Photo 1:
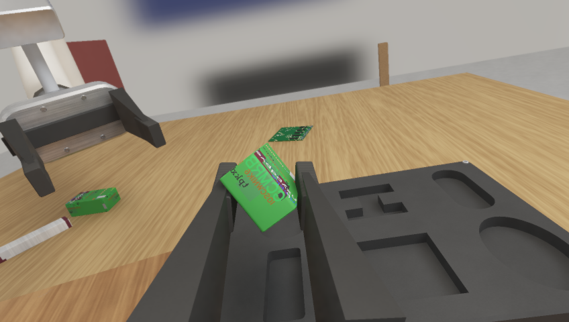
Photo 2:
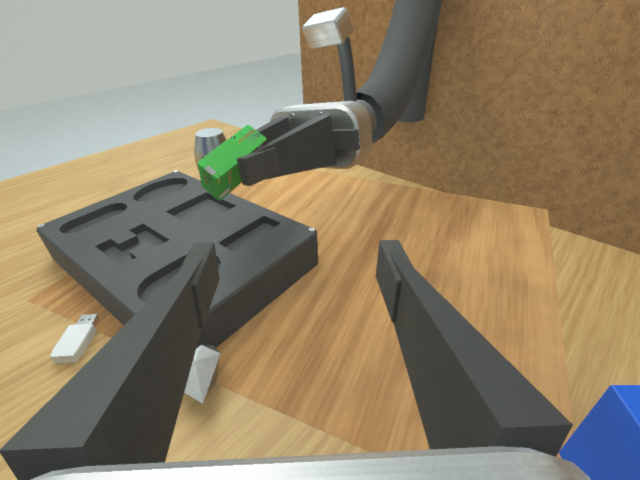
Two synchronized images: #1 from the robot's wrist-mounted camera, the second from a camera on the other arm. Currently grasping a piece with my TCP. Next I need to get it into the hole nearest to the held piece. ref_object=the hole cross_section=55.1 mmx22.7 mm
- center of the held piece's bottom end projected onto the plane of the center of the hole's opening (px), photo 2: (243, 229)
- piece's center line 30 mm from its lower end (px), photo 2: (233, 150)
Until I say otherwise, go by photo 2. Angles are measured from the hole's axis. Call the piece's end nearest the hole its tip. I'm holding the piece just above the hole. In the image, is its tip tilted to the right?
No
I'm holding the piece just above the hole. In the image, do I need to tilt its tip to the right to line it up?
Yes
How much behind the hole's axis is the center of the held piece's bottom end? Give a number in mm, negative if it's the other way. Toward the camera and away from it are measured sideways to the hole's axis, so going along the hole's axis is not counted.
+7.6
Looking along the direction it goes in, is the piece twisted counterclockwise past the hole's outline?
Yes.
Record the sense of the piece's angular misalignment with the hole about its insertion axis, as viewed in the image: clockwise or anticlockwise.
anticlockwise
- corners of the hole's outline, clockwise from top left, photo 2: (217, 243), (263, 215), (281, 223), (235, 252)
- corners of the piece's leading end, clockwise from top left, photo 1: (274, 200), (298, 182), (296, 208), (262, 232)
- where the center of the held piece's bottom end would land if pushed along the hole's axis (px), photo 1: (299, 278)
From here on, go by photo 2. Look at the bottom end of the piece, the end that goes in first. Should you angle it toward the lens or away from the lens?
toward
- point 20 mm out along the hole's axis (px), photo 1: (277, 254)
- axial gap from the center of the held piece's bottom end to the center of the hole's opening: 53.4 mm
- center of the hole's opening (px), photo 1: (283, 280)
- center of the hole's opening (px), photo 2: (250, 232)
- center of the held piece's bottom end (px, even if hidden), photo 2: (234, 174)
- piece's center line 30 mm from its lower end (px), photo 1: (247, 159)
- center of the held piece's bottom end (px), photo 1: (283, 203)
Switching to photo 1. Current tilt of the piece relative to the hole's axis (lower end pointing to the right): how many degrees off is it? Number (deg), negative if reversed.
+26
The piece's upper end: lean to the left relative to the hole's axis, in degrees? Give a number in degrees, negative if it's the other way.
+26
